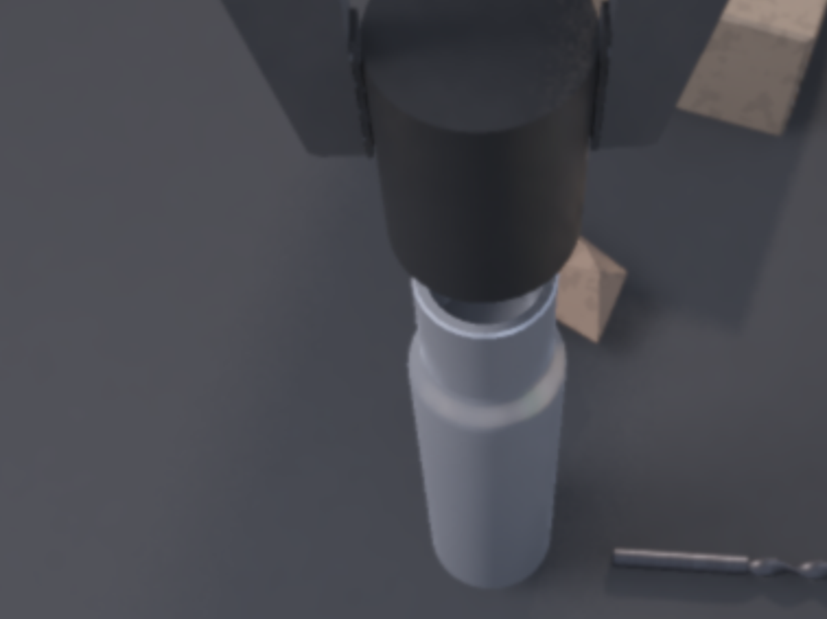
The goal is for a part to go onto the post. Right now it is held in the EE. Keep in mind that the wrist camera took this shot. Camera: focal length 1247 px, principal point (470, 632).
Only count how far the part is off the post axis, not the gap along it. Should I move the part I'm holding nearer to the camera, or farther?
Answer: I should move it nearer.
